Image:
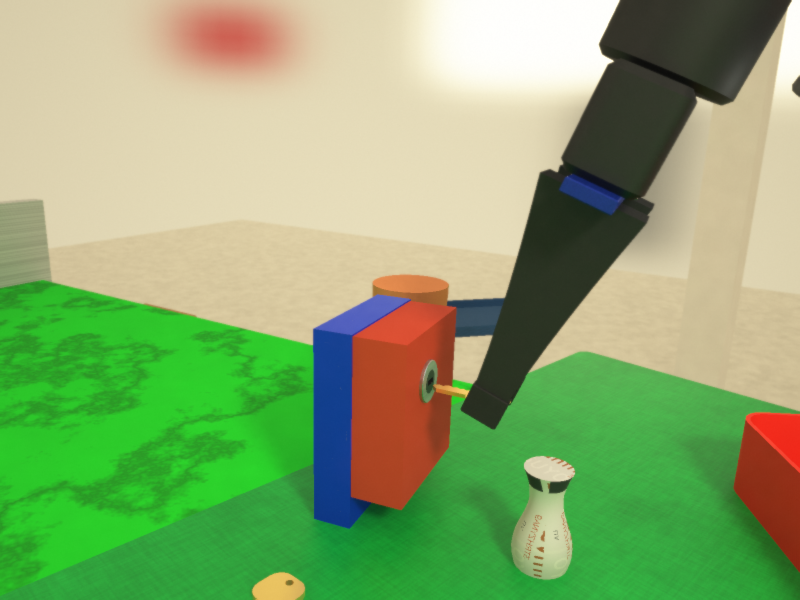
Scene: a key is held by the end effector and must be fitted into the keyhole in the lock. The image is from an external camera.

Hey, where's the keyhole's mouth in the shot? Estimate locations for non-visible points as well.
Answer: (430, 381)

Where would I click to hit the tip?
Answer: (433, 386)

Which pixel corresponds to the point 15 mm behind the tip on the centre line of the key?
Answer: (459, 392)

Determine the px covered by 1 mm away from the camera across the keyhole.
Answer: 0.6

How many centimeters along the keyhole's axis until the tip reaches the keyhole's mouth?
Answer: 0.21 cm

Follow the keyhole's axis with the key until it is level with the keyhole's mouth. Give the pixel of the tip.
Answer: (430, 386)

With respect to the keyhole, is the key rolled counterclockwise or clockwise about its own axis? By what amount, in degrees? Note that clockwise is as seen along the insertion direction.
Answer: Hard to tell from this view: somewhere between 16.0 degrees clockwise and 21.0 degrees counterclockwise. I'd look again from closer, or from another side.

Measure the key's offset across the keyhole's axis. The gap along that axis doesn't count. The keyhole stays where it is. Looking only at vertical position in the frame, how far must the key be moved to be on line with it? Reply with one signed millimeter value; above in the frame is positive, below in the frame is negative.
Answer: +2.3 mm

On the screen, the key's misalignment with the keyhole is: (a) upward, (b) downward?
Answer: (b) downward

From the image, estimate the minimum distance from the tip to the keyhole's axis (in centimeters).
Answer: 0.26 cm
